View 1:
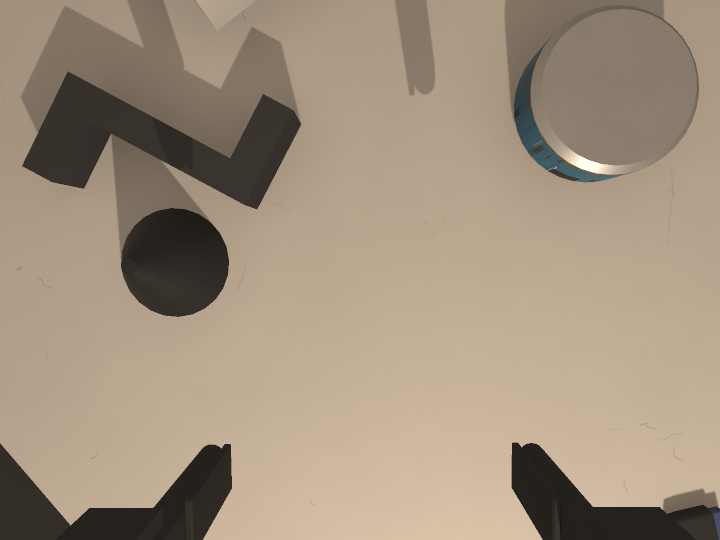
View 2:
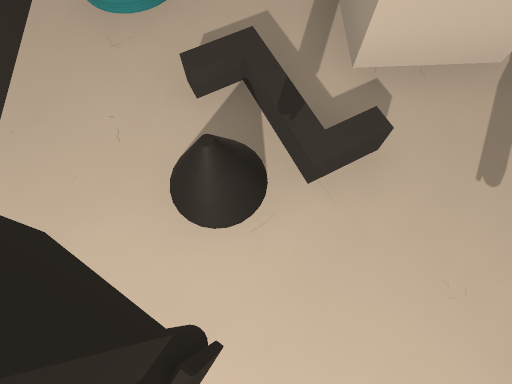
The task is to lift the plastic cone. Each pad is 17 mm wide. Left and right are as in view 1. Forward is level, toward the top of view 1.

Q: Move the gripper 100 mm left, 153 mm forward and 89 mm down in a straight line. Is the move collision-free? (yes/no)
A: no
